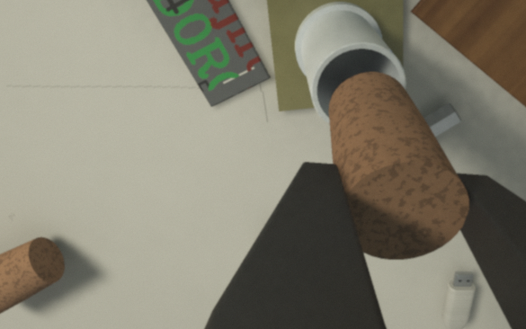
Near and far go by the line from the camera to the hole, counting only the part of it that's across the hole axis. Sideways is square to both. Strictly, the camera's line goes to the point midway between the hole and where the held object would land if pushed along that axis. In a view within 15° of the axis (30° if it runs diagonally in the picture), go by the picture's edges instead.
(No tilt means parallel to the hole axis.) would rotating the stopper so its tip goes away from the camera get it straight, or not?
yes

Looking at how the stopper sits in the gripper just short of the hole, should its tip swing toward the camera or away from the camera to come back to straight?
Its tip should swing 5.9° away from the camera.

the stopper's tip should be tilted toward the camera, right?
no

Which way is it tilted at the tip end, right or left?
right

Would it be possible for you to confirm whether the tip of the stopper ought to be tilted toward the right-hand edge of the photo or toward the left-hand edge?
It ought to be tilted toward the left-hand edge.

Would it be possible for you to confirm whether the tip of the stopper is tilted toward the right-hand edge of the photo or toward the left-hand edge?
It is tilted toward the right-hand edge.
